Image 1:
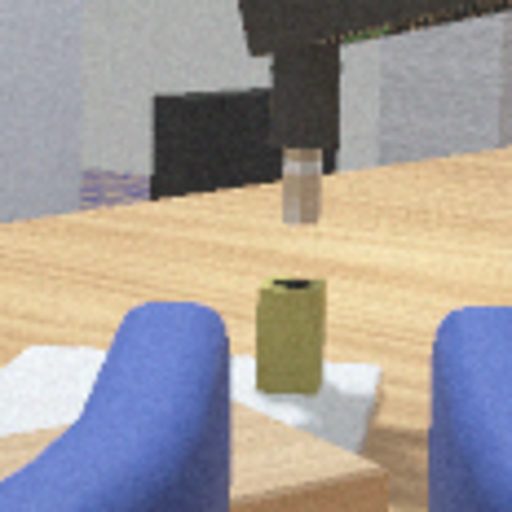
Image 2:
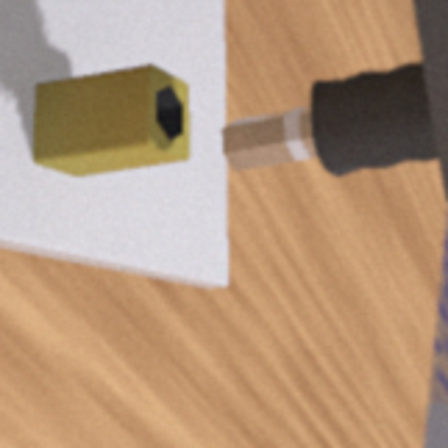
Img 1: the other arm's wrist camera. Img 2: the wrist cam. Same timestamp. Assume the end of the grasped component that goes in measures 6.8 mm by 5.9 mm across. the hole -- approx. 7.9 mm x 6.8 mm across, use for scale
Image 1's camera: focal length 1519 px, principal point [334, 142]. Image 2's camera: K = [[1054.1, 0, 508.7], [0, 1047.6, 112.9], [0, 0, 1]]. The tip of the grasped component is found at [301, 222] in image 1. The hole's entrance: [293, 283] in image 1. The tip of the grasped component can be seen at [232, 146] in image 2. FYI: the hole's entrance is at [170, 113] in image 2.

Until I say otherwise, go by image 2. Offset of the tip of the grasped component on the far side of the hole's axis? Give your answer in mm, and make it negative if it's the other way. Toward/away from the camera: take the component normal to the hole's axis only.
-2.2
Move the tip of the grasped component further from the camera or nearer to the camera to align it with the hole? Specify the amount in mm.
2.2 mm further
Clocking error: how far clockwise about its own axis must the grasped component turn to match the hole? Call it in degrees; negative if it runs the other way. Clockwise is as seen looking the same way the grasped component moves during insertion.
-1
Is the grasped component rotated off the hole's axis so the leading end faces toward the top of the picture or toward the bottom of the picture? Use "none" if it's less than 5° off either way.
none
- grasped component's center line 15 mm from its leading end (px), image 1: [304, 130]
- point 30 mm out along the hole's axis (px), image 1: [298, 95]
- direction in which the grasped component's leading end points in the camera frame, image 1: [-0.03, 0.99, 0.14]
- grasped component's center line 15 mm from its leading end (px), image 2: [344, 125]
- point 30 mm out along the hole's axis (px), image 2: [389, 77]
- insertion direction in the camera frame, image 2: [-0.97, 0.15, 0.20]
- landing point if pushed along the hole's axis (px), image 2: [168, 156]
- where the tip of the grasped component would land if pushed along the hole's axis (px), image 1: [300, 276]
